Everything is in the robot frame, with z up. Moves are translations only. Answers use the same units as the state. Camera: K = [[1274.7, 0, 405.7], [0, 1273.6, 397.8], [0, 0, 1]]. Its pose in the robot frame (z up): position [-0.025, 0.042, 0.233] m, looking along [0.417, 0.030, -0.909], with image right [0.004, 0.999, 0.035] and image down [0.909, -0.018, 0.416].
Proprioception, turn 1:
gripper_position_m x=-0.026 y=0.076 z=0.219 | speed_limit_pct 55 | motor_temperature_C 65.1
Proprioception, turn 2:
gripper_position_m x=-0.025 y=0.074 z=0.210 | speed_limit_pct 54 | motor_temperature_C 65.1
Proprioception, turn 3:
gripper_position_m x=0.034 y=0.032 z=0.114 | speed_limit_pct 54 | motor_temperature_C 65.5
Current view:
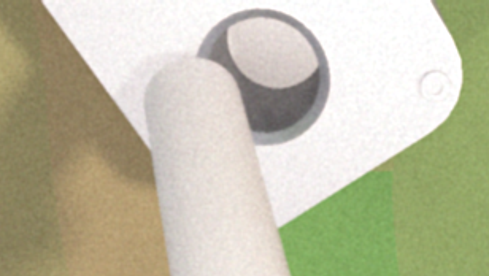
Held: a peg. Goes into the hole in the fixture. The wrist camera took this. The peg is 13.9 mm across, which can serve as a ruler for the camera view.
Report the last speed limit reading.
54%
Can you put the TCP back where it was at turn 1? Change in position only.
x=-0.060 y=0.044 z=0.105
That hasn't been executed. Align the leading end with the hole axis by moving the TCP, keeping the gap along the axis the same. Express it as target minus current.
x=-0.002 y=0.010 z=0.000
